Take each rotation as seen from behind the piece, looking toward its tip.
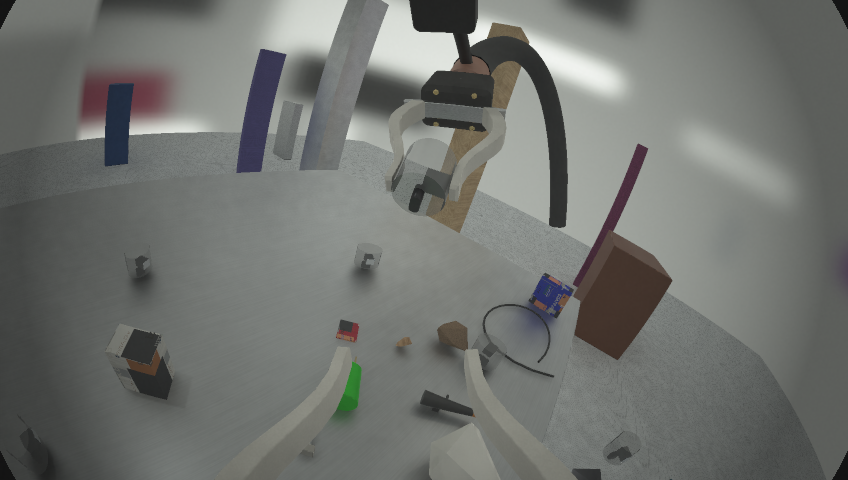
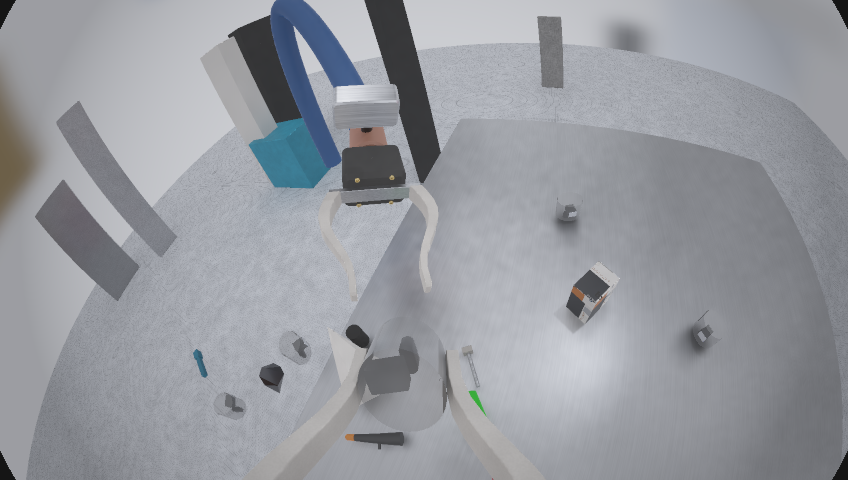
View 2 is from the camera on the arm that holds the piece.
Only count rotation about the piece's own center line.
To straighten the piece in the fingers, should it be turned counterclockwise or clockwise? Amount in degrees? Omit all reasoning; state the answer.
14.2 deg clockwise

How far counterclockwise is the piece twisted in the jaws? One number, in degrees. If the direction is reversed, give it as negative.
14.2
